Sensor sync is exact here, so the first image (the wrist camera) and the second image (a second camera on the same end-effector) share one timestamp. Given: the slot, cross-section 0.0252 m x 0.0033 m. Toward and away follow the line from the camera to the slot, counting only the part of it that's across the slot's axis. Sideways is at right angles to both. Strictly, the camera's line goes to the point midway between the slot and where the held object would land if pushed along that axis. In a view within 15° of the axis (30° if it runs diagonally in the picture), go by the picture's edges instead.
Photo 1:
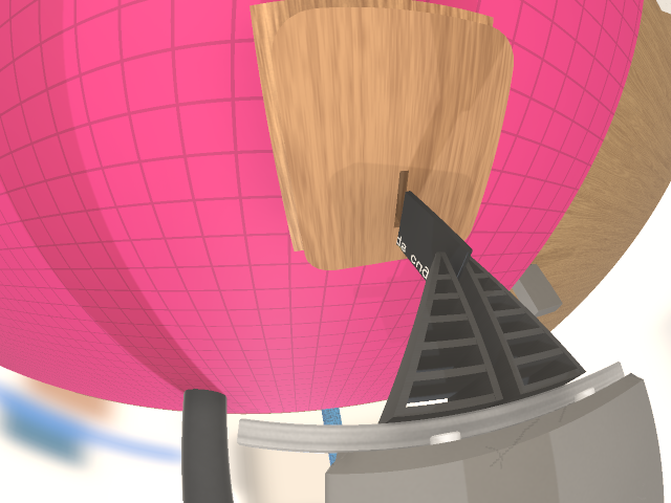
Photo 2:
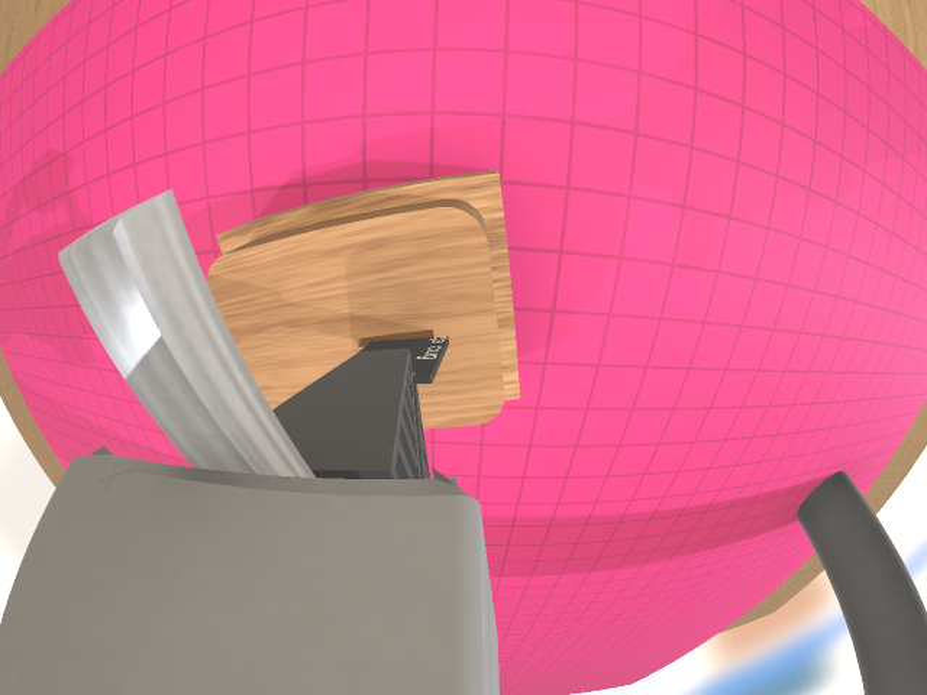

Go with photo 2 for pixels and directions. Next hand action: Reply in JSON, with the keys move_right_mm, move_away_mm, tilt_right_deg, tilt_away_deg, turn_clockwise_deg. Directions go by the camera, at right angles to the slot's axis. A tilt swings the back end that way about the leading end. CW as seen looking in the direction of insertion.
{"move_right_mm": -4.7, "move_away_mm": 2.9, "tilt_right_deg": 7, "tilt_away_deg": 10, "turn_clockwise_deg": -3}
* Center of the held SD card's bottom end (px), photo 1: (402, 218)
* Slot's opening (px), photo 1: (401, 201)
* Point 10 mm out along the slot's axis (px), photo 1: (410, 218)
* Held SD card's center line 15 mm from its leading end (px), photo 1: (426, 244)
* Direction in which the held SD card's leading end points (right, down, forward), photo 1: [-0.37, -0.64, 0.67]
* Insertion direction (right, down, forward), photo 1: [-0.16, -0.70, 0.69]
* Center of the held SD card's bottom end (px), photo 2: (409, 342)
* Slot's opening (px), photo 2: (394, 338)
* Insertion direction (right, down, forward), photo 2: [0.03, -0.48, 0.87]
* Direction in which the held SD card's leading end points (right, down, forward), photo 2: [0.08, -0.28, 0.96]
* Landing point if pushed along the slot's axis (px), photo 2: (411, 336)
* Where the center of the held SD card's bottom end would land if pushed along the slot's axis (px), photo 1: (399, 213)

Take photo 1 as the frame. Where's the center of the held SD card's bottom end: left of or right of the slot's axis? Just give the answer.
Left
